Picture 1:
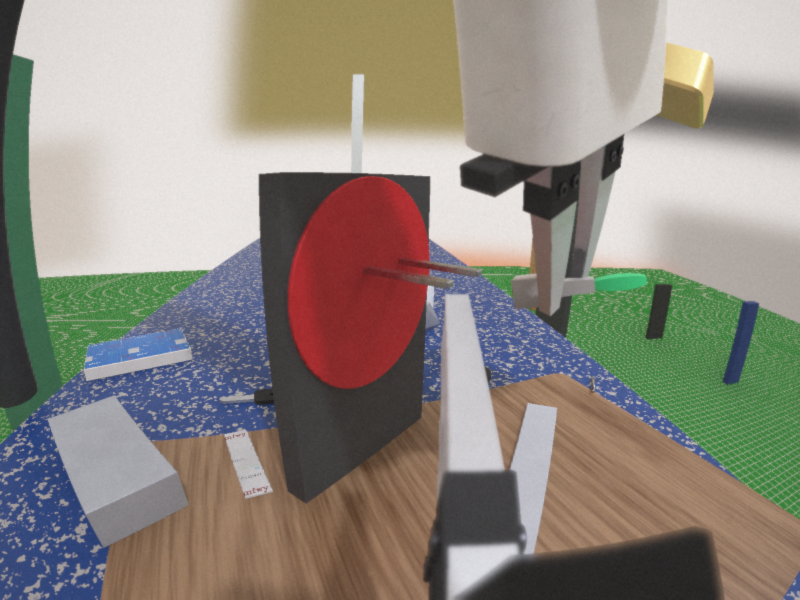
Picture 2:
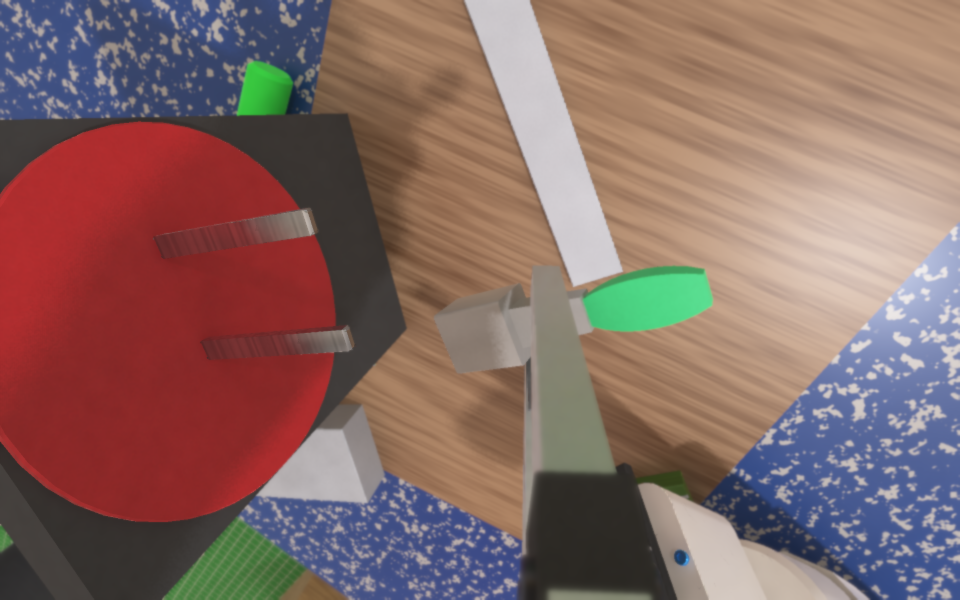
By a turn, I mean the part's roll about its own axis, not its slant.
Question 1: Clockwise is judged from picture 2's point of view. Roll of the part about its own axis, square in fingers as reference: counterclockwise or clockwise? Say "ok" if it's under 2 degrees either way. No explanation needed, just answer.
Clockwise
